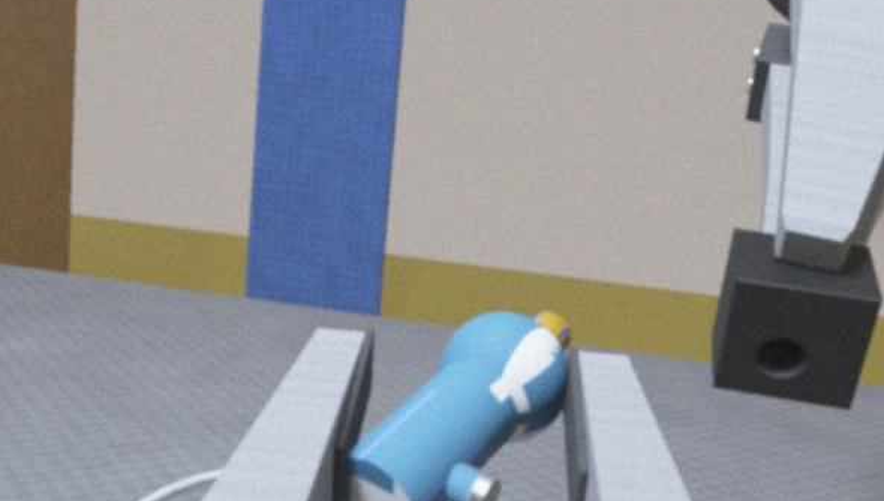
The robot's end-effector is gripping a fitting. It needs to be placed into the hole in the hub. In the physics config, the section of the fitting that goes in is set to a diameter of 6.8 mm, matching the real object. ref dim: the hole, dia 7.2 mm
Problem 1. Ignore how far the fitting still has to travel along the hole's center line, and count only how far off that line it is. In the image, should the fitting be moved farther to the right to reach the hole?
Yes

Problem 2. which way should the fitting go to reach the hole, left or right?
right

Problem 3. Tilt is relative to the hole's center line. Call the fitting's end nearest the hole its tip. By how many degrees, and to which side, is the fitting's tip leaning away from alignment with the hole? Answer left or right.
21.7 degrees, right

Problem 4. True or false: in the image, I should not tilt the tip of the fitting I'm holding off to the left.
False

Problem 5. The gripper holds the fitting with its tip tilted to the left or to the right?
The tip is tilted to the right.

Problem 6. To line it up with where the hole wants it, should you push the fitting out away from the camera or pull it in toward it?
Push out
